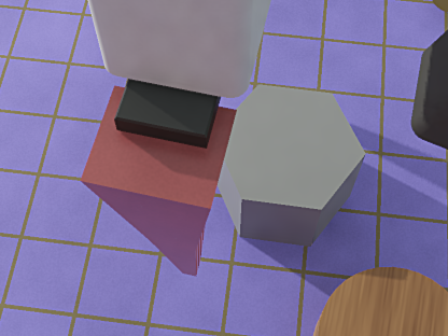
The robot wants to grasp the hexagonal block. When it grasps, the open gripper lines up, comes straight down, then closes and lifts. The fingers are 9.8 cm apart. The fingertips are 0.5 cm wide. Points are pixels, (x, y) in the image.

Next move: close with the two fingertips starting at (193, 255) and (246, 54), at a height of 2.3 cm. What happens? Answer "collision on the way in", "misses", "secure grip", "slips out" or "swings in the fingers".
slips out
